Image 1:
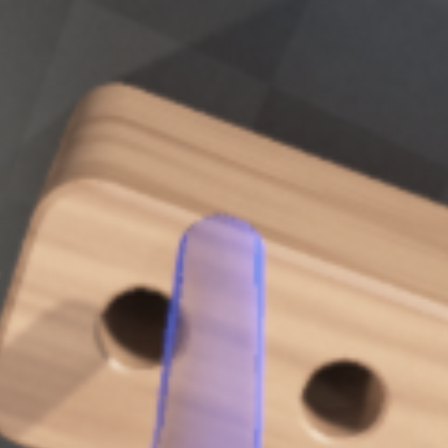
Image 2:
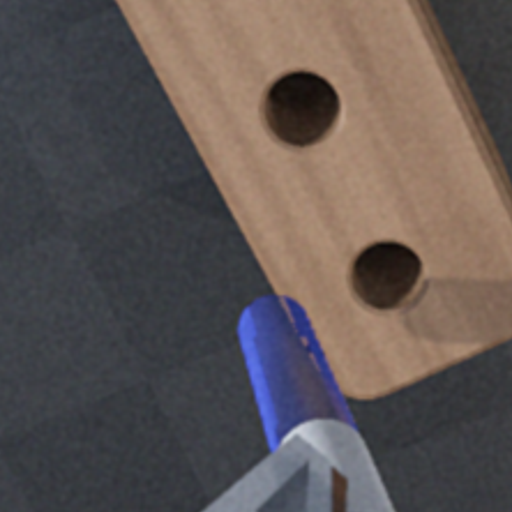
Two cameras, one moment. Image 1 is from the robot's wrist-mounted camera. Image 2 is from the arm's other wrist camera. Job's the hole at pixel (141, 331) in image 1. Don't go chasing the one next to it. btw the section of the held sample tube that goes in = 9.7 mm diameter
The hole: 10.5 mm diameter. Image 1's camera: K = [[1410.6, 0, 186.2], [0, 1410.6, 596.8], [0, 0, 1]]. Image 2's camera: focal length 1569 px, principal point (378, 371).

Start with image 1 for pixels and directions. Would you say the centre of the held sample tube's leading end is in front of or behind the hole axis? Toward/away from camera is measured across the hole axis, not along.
In front
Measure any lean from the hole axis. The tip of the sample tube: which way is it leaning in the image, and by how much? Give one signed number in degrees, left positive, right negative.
-2°
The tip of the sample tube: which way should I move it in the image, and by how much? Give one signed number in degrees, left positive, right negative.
2°
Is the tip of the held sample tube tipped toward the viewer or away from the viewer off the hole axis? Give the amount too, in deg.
Toward, 9°
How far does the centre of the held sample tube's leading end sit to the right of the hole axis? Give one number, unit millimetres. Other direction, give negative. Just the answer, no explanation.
9
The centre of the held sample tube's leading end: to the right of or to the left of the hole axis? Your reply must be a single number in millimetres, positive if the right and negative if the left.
9
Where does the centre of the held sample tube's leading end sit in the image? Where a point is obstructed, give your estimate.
(221, 253)
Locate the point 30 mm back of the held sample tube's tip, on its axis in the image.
(211, 390)
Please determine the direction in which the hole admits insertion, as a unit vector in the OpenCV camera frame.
[0.01, -0.50, 0.87]
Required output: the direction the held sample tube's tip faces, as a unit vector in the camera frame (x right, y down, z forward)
[0.05, -0.62, 0.78]
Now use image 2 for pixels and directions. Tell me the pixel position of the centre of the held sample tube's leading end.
(274, 327)
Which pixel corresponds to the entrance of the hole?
(388, 277)
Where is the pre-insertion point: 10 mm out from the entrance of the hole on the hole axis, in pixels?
(390, 302)
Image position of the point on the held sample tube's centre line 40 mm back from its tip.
(311, 432)
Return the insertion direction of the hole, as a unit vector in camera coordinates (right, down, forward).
[-0.03, -0.40, 0.92]
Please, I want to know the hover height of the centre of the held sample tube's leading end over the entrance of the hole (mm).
11 mm
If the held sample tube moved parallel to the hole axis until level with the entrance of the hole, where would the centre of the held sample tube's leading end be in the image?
(276, 297)
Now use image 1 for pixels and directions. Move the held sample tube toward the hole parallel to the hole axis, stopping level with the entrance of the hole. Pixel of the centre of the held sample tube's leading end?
(219, 225)
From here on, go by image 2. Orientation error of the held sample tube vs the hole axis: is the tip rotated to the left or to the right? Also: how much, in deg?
Left, 8°
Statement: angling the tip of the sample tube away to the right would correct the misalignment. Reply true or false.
true
